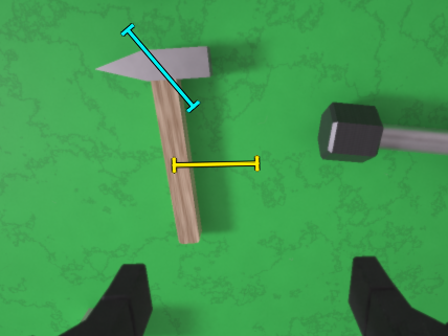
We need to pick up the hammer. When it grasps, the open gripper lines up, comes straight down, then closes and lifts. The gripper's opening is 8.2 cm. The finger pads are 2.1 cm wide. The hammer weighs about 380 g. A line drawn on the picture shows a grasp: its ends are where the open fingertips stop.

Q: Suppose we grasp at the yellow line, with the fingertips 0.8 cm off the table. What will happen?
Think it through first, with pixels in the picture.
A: Open fingertips: (174, 165) and (257, 163)
Way in: a finger hits the hammer at (164, 157).
Answer: A finger hits the hammer on the way in.
